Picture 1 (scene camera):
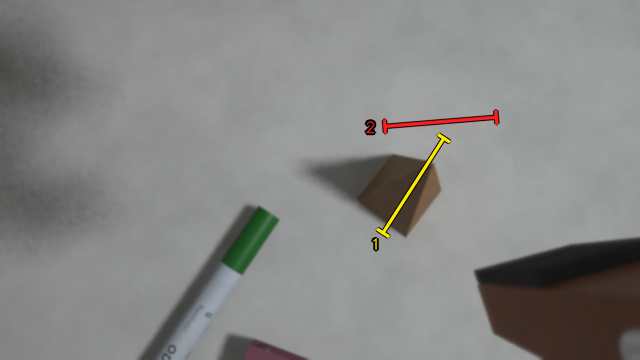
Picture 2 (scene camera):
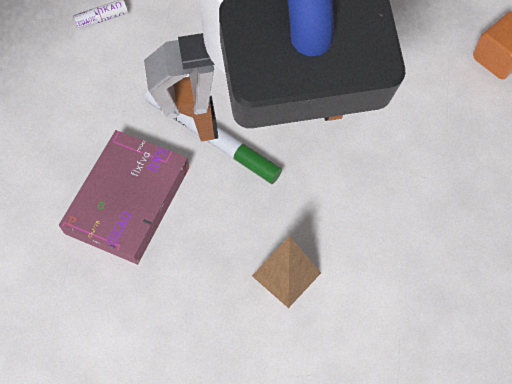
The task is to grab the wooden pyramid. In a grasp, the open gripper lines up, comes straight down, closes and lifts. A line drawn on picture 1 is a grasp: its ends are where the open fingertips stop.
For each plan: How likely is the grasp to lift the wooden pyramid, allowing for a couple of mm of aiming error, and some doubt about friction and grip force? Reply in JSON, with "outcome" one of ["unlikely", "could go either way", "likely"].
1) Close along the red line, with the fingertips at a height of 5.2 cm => {"outcome": "unlikely"}
